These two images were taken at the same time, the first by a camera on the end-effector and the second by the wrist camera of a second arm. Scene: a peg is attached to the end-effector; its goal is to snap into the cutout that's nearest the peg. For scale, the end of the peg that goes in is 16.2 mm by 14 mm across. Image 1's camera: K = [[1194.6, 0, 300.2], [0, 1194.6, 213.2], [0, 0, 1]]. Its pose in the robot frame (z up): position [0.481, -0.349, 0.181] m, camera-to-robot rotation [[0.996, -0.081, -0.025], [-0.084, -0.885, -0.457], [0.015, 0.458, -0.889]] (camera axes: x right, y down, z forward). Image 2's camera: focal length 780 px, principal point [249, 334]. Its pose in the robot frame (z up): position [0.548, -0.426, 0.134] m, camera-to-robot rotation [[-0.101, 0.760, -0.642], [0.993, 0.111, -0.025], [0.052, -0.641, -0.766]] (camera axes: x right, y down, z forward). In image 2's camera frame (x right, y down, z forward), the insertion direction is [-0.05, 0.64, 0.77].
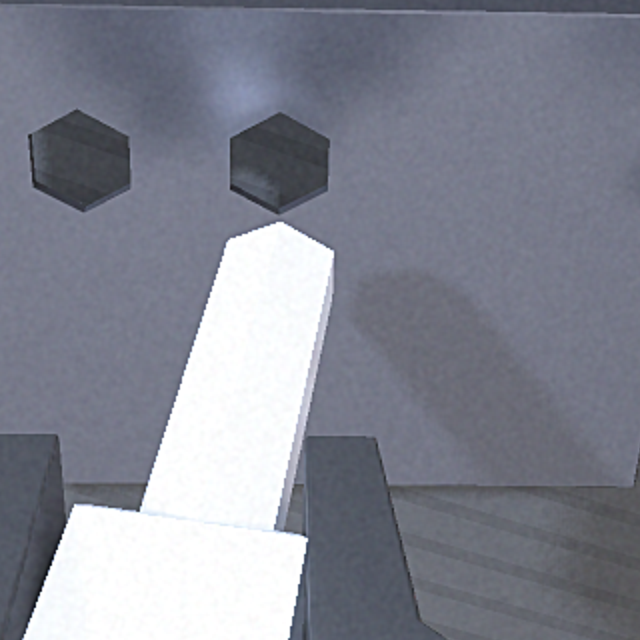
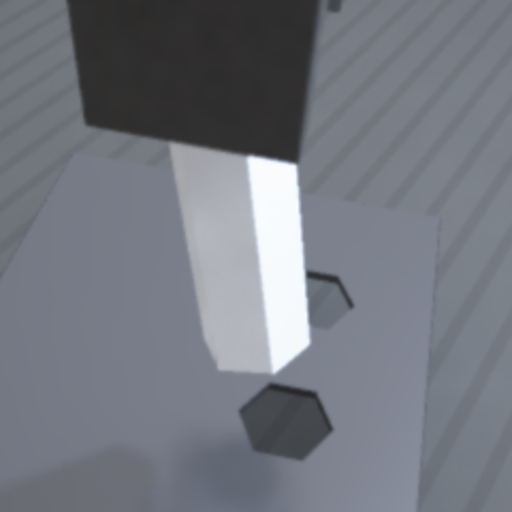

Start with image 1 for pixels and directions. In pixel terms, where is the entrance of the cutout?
[279, 164]

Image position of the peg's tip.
[281, 269]

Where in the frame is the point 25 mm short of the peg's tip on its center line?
[243, 408]

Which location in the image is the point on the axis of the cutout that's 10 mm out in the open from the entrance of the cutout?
[279, 195]

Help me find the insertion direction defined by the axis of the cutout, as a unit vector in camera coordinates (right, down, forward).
[-0.02, -0.46, 0.89]

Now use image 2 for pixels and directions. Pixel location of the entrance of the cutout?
[285, 420]

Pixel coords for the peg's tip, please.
[256, 341]

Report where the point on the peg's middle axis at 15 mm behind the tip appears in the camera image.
[245, 256]

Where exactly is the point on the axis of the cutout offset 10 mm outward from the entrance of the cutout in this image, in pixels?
[291, 385]

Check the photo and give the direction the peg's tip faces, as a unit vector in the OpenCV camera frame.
[0.11, 0.78, 0.61]

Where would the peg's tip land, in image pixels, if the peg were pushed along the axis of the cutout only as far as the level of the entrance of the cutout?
[249, 414]

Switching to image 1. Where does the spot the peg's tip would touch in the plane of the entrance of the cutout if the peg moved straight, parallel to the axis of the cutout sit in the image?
[280, 203]

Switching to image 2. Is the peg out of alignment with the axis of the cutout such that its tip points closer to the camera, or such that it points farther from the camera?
closer

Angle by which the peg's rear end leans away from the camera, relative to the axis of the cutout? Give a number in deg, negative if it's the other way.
11

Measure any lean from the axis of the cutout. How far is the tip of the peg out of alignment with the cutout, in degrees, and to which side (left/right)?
10 degrees, right
